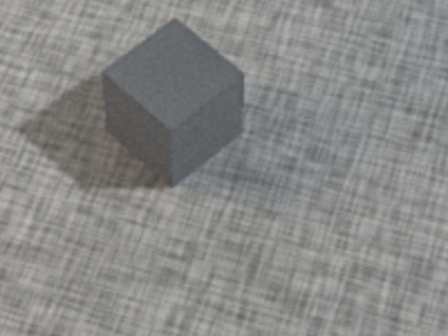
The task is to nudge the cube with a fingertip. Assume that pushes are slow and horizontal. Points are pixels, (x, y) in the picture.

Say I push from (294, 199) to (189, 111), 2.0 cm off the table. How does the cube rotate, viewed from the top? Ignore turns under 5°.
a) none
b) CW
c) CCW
a
